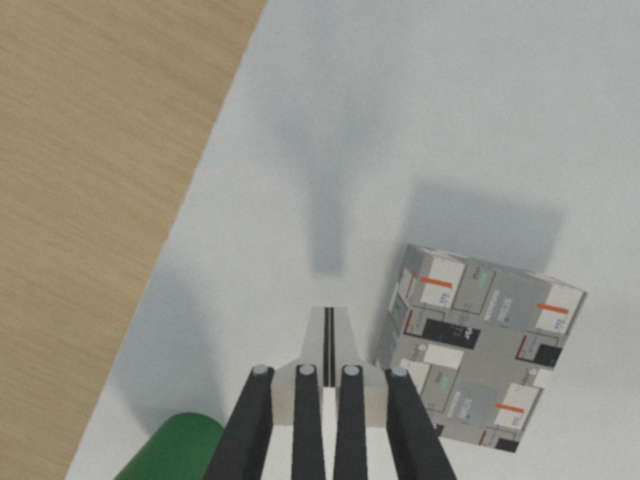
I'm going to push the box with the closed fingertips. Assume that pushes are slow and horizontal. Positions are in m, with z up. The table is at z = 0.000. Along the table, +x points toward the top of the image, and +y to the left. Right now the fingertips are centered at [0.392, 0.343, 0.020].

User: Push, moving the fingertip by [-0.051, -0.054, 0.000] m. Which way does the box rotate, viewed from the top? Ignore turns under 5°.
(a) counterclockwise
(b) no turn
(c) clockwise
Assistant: a

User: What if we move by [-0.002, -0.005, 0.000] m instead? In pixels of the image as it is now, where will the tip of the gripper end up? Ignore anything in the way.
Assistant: [338, 325]

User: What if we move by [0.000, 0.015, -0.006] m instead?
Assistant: [300, 314]
